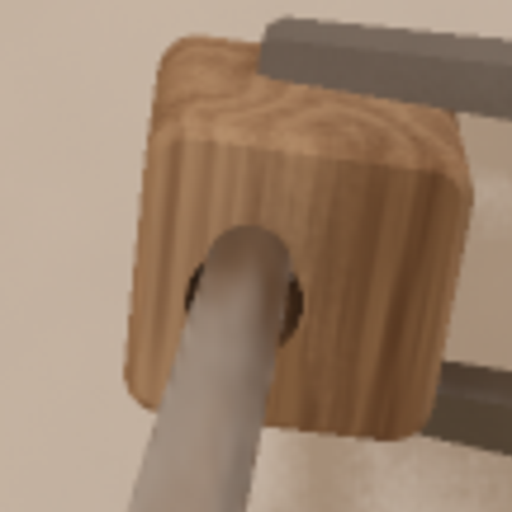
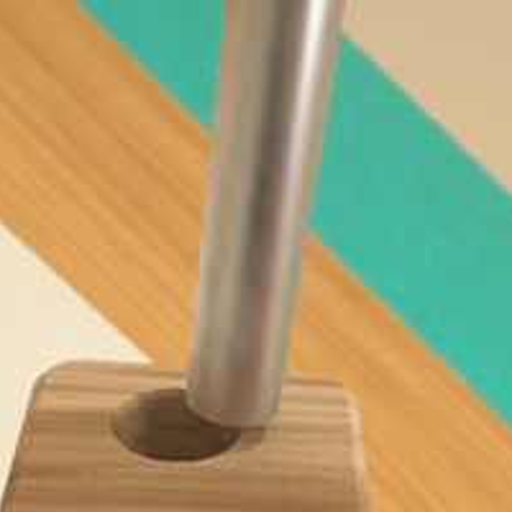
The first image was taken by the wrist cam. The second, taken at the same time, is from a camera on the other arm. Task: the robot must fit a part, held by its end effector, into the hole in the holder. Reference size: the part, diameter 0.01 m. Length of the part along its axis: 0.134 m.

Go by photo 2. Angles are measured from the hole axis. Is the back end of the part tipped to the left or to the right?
right

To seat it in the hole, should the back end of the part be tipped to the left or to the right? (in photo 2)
left

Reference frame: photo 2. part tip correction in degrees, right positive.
4

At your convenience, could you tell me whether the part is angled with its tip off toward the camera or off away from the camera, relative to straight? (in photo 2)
Toward

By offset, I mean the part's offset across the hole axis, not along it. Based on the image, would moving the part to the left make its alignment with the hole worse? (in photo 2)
No
